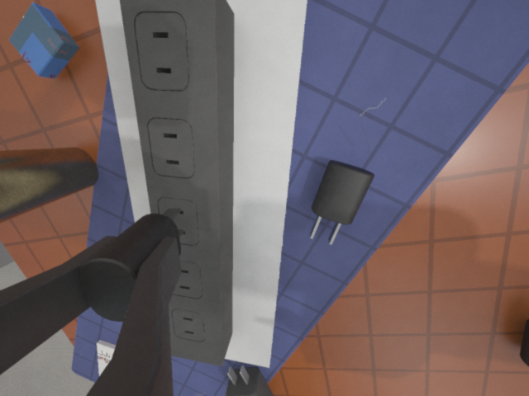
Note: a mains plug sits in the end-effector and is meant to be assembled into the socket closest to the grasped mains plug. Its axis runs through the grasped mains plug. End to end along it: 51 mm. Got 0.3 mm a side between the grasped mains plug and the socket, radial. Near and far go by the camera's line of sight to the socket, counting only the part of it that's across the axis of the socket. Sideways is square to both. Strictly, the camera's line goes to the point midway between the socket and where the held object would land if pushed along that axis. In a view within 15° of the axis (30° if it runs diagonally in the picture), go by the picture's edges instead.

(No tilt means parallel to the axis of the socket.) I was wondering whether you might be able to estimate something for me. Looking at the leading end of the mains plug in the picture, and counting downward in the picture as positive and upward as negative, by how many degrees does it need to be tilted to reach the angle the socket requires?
+5.6°

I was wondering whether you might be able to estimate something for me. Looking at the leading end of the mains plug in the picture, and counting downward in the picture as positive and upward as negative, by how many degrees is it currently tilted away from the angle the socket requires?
-5.6°

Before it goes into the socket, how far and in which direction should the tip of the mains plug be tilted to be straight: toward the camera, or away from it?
5.1° toward the camera

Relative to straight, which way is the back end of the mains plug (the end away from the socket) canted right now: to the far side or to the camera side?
Camera side

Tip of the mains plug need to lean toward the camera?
Yes

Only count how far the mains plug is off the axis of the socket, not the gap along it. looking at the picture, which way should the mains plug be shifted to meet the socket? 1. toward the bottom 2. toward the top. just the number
1

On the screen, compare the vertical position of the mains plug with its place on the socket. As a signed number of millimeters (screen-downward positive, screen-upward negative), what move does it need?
+1.5 mm

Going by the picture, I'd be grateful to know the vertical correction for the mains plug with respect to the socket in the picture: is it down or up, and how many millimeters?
Down, 1.5 mm

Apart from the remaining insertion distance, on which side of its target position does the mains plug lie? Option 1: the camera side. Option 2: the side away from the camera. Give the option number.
1

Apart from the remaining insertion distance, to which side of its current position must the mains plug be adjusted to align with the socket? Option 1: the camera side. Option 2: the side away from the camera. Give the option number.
2

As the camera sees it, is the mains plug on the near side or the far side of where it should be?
the near side
